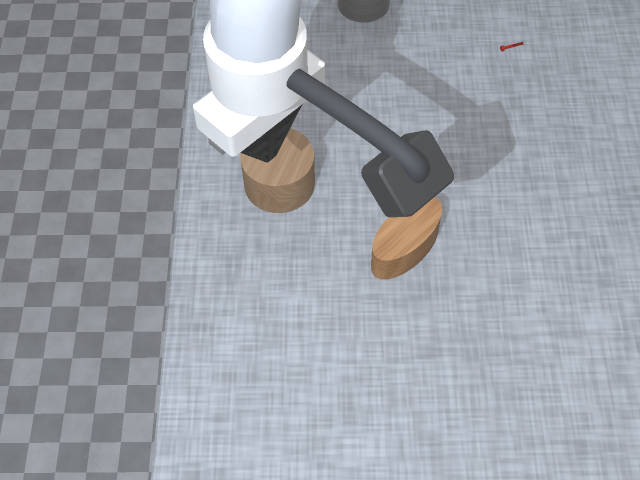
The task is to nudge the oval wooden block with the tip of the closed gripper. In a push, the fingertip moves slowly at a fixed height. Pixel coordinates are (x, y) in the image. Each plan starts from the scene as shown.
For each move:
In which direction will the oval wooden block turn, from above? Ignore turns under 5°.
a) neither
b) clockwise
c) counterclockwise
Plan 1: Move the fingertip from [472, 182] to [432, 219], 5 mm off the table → a
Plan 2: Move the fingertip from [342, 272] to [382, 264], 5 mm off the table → c
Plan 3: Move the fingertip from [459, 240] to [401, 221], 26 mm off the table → c
